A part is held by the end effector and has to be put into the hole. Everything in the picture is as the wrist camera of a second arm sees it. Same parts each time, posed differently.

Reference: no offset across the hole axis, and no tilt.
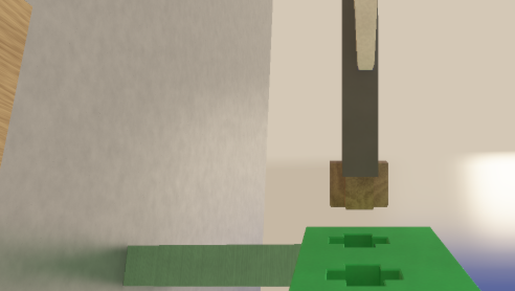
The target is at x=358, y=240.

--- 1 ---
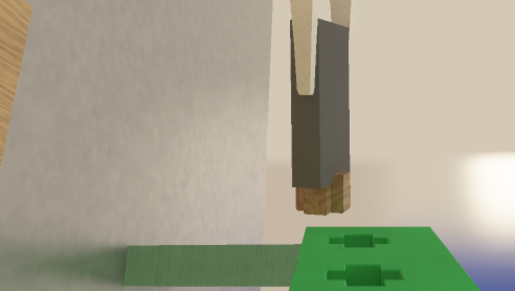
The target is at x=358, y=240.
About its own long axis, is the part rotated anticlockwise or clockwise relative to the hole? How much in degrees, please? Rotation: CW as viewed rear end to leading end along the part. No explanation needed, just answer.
Clockwise, 18°
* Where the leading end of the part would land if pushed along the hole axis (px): x=323, y=222
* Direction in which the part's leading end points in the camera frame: [0.01, 1.00, 0.01]
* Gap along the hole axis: 5.0 mm

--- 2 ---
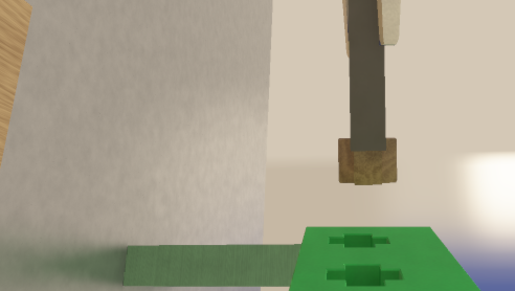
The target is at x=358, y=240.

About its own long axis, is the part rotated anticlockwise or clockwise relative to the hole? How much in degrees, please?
Clockwise, 2°
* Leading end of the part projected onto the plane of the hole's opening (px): x=367, y=239
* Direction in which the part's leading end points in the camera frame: [0.01, 1.00, -0.04]
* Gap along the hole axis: 19.8 mm

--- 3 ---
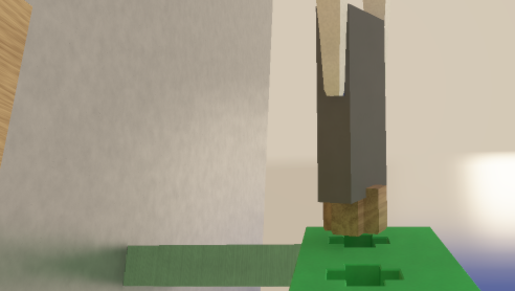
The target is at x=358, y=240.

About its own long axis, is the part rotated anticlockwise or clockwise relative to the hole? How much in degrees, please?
Clockwise, 22°
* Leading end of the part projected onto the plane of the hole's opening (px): x=355, y=241
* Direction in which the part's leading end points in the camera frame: [0.01, 1.00, -0.04]
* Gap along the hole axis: 3.9 mm

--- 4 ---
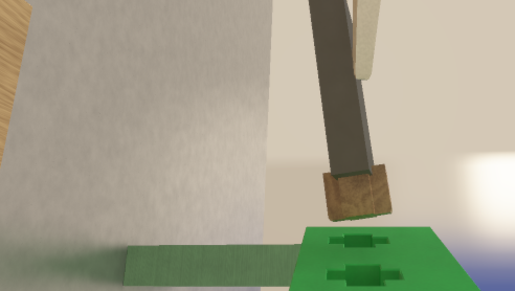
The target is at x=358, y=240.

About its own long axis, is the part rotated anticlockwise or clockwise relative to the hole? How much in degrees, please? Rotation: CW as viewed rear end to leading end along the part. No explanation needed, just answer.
Clockwise, 6°
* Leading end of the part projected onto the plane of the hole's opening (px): x=361, y=251
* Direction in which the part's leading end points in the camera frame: [0.13, 0.95, -0.29]
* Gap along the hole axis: 10.8 mm

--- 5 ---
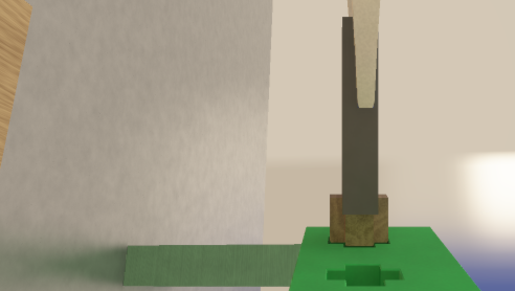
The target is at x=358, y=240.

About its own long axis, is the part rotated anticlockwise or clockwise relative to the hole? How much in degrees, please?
0°
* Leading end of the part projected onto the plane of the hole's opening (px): x=358, y=239
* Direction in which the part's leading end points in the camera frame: [0.00, 1.00, -0.04]
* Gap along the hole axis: 0.2 mm

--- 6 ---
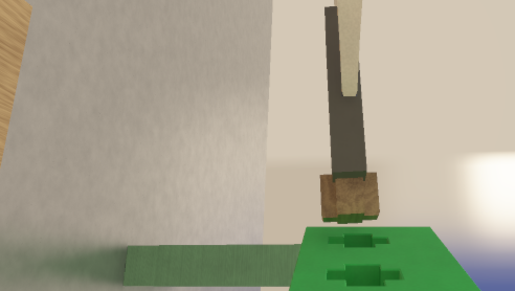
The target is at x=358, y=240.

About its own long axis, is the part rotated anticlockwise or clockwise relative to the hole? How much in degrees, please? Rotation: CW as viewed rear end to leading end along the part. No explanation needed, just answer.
Anticlockwise, 1°
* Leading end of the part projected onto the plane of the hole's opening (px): x=350, y=239
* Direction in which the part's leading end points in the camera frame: [0.05, 0.92, -0.39]
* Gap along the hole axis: 7.1 mm

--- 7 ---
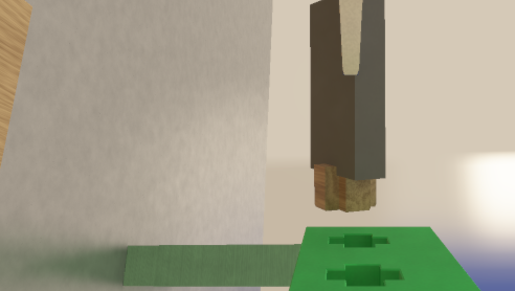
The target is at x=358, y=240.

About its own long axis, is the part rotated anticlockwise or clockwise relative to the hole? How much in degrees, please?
Anticlockwise, 25°
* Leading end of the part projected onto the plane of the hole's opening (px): x=345, y=237
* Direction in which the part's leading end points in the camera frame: [0.00, 1.00, -0.02]
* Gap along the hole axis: 10.6 mm
